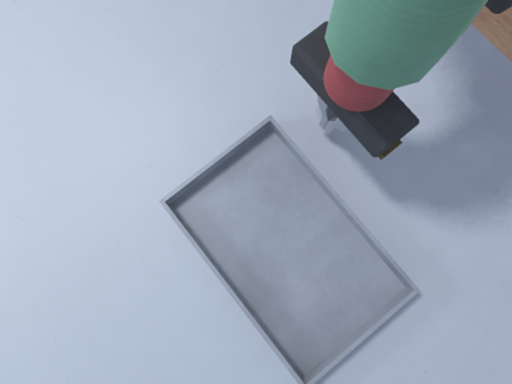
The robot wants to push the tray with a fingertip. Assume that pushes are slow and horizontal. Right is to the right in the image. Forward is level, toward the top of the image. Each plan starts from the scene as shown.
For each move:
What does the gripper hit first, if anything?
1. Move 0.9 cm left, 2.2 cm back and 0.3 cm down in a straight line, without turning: Nothing
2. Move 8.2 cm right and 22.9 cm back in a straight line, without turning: The tray
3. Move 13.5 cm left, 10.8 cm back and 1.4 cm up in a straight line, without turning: The tray
